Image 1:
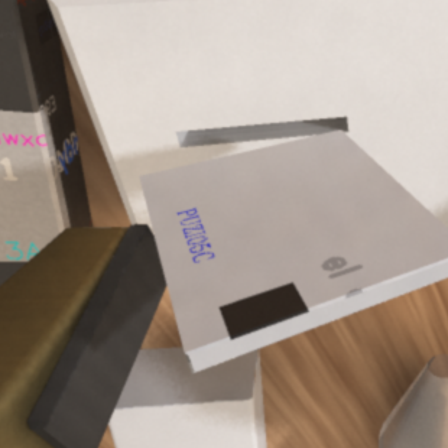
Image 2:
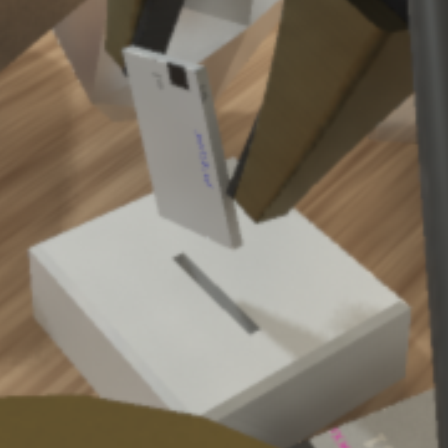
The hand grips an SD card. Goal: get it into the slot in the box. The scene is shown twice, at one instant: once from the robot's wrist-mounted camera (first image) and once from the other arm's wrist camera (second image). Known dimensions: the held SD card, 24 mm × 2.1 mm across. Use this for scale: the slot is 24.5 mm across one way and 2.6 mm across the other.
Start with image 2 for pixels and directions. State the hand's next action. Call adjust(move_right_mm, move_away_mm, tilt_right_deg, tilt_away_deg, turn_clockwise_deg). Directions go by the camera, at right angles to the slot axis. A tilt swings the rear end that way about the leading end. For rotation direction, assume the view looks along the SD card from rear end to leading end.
adjust(2.7, 2.0, 11, -16, 0)
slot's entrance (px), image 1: (264, 131)
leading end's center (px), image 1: (248, 158)
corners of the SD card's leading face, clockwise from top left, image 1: (138, 175), (340, 129), (342, 143), (144, 191)
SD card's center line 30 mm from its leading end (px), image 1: (337, 293)
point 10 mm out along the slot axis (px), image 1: (259, 161)
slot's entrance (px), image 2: (215, 292)
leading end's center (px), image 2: (199, 230)
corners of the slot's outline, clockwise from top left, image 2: (171, 257), (183, 252), (261, 328), (249, 335)
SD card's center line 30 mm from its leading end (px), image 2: (164, 68)
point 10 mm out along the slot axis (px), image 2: (215, 249)
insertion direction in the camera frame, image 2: [-0.04, 0.89, 0.44]
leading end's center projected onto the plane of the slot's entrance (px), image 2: (199, 300)
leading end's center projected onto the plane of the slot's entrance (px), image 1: (259, 110)

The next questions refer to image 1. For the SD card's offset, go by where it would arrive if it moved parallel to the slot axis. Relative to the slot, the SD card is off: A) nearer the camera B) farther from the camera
A

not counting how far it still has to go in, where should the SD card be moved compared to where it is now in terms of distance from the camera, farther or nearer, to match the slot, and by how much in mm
farther, 3.1 mm
